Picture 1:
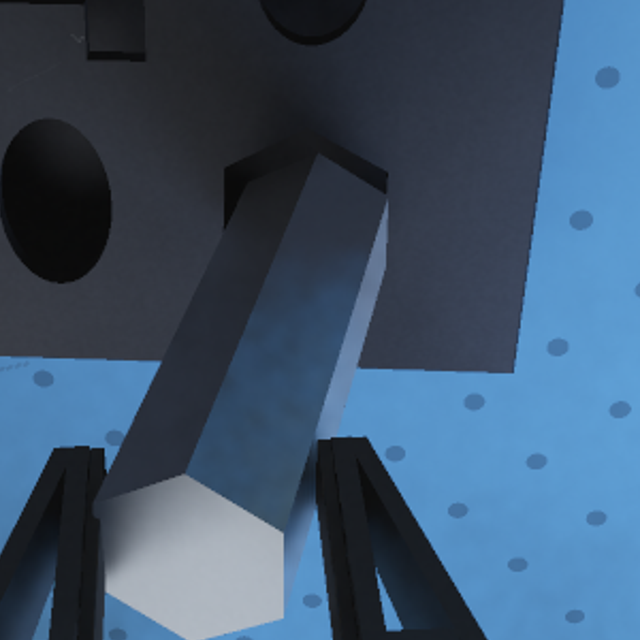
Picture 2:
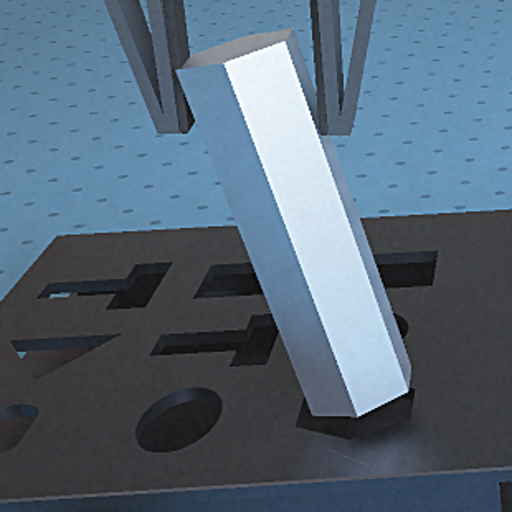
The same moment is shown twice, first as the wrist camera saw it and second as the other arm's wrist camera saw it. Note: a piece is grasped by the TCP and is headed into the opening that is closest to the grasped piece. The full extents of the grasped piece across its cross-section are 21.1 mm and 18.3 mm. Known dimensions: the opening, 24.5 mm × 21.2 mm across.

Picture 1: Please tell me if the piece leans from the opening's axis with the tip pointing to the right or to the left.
right
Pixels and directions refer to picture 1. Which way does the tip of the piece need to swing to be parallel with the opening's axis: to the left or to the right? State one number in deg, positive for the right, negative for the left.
-10.9
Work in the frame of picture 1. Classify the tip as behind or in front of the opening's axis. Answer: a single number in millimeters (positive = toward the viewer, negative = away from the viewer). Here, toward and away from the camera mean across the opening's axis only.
-0.1
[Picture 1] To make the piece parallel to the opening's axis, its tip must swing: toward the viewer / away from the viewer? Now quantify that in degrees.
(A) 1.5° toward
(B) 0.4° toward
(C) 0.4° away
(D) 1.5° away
A
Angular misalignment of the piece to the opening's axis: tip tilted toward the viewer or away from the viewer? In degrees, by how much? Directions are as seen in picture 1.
1.5° away
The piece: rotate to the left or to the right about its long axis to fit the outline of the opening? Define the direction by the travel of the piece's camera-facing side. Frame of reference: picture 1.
right
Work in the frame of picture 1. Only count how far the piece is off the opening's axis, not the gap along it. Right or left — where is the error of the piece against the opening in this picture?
Right
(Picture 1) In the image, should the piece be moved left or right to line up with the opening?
Left
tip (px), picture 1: (316, 225)
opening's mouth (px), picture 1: (304, 210)
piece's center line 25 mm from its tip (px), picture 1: (276, 330)
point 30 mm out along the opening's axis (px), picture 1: (303, 344)
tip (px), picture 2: (362, 390)
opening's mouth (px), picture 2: (356, 407)
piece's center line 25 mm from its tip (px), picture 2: (317, 269)
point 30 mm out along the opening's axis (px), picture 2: (333, 258)
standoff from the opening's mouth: 3.4 mm
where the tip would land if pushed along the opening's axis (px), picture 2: (365, 407)
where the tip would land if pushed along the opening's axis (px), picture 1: (316, 211)
